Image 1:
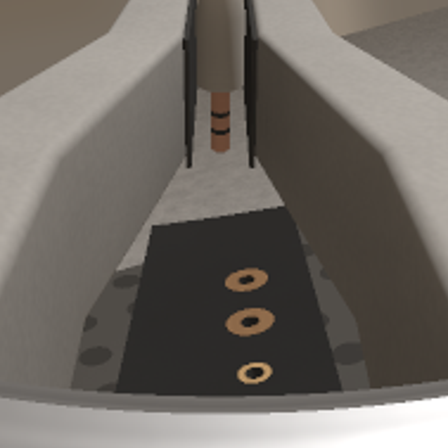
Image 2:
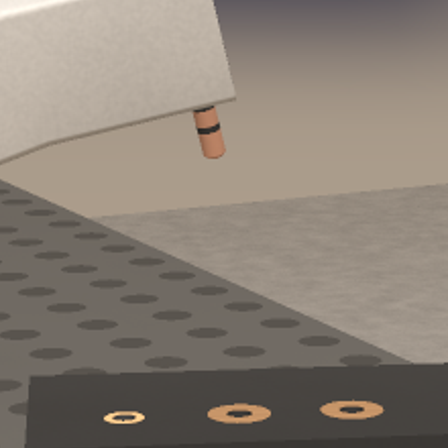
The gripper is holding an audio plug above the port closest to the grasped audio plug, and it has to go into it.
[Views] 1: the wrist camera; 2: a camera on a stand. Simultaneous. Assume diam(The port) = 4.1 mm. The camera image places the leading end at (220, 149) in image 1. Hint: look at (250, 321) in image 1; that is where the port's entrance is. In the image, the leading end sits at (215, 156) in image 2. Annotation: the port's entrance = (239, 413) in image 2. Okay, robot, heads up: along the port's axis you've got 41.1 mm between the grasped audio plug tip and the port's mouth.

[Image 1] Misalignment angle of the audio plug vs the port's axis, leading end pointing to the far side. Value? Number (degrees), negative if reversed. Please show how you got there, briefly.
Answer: If it were straight, the audio plug would be seen about 71° from end-on
It's seen about 58° from end-on
Its back end leans 71 - 58 = 13° to the near side, so its leading end points to the far side
Answer: 13
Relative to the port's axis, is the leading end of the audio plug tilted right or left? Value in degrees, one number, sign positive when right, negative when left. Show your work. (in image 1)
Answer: Leading end at (220, 149)
20 mm back along its center line: (220, 50)
If it were straight, that would be at (201, 45)
The difference has a component of 17.0 px right
At about 5.68 px/mm, that's 17.0 / 5.68 = 3.0 mm
Its back end leans asin(3.0 / 20) = 9° that way, so its leading end points left
Answer: -9
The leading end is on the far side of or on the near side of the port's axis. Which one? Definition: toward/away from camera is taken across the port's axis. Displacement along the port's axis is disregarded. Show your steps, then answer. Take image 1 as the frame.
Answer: Image 1: leading end at (220, 149), port at (250, 321)
Image 2: leading end at (215, 156), port at (239, 413)
Let g be the gap along the axis, d the offset away from image 1's camera, and s the offset to the right in image 1
s ≈ 0.5 mm
In image 1 it looks 32.3 mm out along the axis: 0.83 g + 0.56 d = 32.3
In image 2 it looks -2.9 mm across the axis (right is positive): 0.99 d + 0.13 s = -2.9
Solving: g = 40.9 mm, d = -3.0 mm
Answer: near side
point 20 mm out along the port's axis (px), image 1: (234, 242)
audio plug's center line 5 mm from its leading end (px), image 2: (207, 125)
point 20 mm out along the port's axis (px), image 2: (237, 290)
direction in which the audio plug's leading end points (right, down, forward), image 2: [0.17, 0.85, 0.50]
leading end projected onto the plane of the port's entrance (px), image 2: (221, 415)
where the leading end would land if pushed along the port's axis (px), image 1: (253, 328)
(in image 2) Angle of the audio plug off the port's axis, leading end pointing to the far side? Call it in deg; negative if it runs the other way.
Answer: 10
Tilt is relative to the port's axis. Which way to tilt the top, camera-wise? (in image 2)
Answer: Away from the camera.
